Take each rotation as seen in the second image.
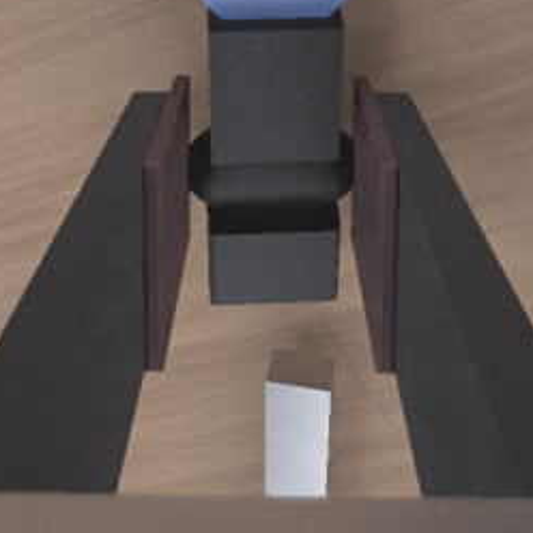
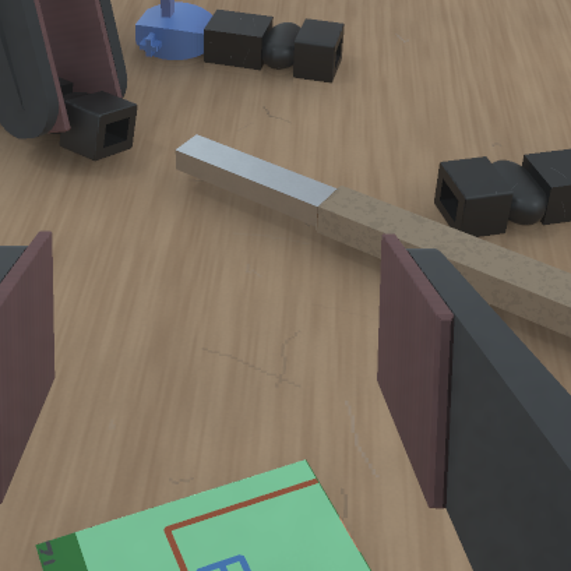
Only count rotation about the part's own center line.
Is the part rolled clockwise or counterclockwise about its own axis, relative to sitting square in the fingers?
clockwise
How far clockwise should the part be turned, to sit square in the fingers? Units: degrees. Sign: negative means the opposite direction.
-4
